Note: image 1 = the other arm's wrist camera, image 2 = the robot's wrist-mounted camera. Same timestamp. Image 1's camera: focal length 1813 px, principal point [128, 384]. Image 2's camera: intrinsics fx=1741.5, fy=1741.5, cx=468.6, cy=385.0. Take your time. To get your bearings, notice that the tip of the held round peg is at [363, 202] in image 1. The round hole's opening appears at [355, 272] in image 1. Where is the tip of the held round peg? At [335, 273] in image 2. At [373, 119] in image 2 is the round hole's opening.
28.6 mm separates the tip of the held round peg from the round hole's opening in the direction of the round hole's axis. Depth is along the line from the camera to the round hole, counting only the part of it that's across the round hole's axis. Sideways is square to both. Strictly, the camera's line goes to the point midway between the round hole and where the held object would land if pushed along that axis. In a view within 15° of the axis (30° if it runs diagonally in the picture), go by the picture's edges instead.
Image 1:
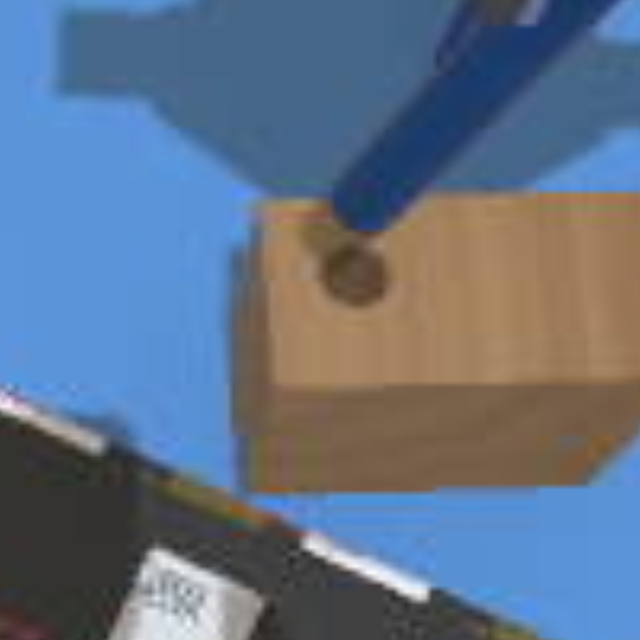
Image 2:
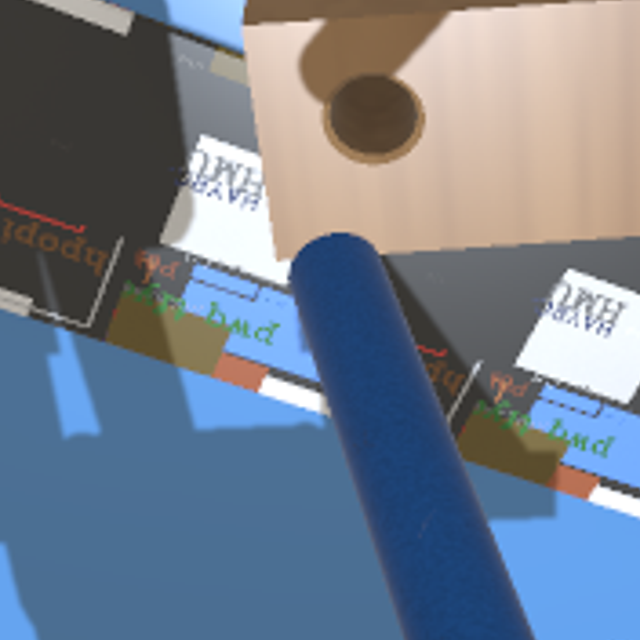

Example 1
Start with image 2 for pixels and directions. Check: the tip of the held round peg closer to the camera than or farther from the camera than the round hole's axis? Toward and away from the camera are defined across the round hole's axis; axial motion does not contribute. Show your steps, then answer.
Image 2: tip at [335, 273], round hole at [373, 119]
Image 1: tip at [363, 202], round hole at [355, 272]
Let g be the gap along the axis, d the offset away from image 2's camera, and s the offset to the right in image 2
s ≈ -3.5 mm
In image 2 it looks 15.8 mm out along the axis: 0.46 g + 0.89 d + 0.02 s = 15.8
In image 1 it looks 9.1 mm out along the axis: 0.44 g - 0.86 d + 0.26 s = 9.1
Solving: g = 28.7 mm, d = 3.0 mm
Final answer: farther

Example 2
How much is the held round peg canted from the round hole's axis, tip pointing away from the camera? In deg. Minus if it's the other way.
-1

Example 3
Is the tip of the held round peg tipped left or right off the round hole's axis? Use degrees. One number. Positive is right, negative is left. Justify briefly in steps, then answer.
Tip at [335, 273]
50 mm back along its center line: [458, 610]
If it were straight, that would be at [317, 612]
The difference has a component of 141.3 px right
At about 12.51 px/mm, that's 141.3 / 12.51 = 11.3 mm
Its back end leans asin(11.3 / 50) = 13° that way, so its tip points left
Final answer: -13
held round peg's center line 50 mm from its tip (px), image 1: [541, 16]
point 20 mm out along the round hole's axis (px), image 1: [378, 213]
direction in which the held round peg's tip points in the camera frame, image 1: [-0.27, 0.31, 0.91]
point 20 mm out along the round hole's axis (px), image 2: [371, 207]
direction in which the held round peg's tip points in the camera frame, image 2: [-0.26, -0.59, 0.76]
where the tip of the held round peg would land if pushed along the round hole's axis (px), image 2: [342, 141]
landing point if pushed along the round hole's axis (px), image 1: [331, 288]
